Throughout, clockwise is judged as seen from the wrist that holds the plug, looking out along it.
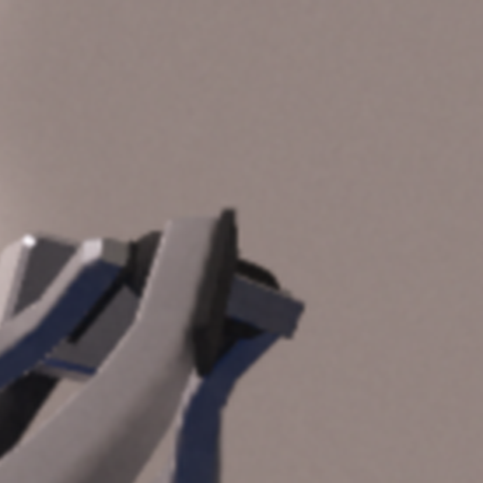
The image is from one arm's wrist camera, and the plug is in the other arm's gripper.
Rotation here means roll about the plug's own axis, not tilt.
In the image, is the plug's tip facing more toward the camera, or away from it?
toward

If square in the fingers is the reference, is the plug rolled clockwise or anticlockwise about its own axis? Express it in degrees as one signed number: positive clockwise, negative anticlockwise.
-5
